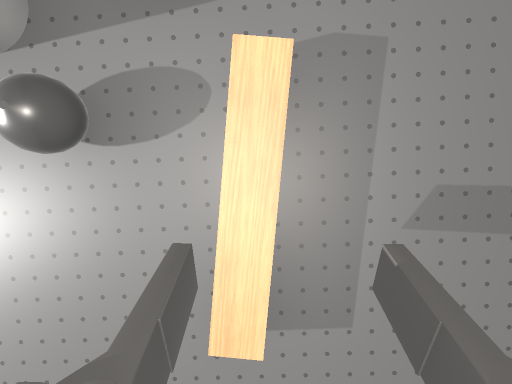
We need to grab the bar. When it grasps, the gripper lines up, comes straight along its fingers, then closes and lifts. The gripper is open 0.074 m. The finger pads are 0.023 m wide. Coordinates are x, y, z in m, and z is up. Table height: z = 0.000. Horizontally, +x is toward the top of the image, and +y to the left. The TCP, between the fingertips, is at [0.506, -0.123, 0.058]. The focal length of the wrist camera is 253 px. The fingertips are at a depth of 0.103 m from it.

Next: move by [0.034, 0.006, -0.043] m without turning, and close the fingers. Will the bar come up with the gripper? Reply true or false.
true
